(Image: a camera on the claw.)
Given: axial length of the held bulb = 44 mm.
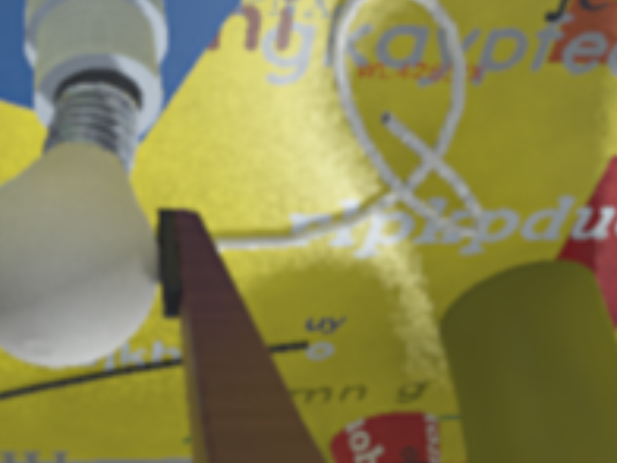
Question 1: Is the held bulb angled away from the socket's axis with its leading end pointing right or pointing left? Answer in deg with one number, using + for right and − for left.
11
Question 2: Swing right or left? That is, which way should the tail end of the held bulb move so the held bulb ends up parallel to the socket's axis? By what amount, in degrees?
Right, 11°
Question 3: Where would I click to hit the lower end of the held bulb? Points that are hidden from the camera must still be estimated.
(98, 114)
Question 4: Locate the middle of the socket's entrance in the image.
(98, 102)
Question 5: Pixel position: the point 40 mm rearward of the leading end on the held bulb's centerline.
(44, 324)
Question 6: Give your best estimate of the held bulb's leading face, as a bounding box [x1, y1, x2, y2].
[56, 81, 141, 145]
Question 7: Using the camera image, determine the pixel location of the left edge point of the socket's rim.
(52, 103)
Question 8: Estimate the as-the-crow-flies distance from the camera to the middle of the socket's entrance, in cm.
14.8 cm
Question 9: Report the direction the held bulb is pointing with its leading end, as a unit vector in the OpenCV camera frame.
[0.19, -0.73, 0.65]
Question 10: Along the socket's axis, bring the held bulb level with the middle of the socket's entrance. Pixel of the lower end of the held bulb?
(98, 101)
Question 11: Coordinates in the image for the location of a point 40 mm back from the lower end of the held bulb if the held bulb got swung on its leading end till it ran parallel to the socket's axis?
(105, 332)
